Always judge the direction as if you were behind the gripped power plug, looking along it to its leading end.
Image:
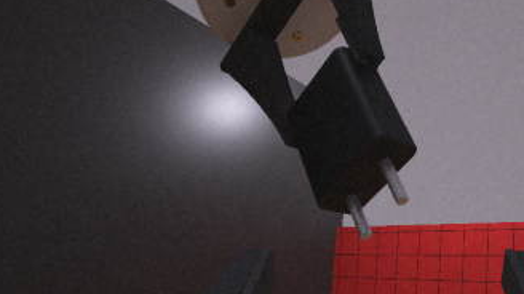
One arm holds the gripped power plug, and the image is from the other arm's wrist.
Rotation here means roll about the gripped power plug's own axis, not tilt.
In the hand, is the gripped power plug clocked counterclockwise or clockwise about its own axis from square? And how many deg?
2 deg clockwise
